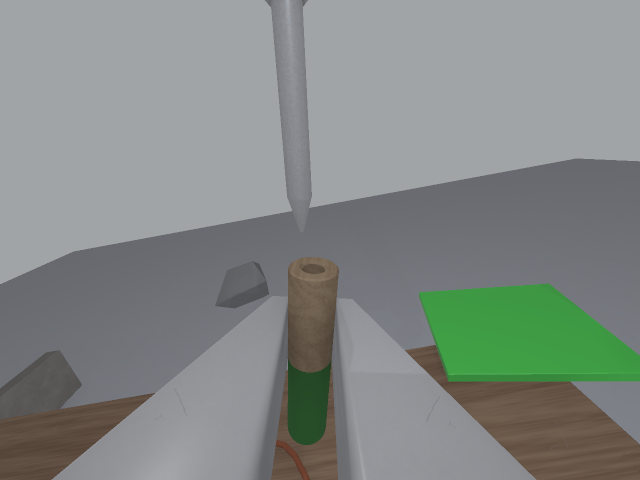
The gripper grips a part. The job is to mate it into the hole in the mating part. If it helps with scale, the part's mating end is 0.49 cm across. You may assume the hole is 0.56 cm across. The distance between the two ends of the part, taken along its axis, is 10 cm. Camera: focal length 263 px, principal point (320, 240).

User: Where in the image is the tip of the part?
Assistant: (301, 231)

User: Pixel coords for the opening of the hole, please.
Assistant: (313, 266)

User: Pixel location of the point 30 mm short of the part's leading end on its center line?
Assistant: (290, 60)

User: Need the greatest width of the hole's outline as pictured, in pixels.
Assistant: 23 px

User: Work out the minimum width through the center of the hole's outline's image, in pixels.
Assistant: 11 px

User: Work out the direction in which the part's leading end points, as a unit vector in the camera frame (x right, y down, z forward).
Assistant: [0.04, 0.93, 0.37]

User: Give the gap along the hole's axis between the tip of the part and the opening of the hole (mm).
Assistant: 10.7 mm

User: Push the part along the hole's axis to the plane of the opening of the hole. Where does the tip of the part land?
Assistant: (300, 276)

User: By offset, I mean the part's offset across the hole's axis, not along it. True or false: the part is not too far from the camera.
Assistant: True

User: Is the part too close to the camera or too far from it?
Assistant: Too close

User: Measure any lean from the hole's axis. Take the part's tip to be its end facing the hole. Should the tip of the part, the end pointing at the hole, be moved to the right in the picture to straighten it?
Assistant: No
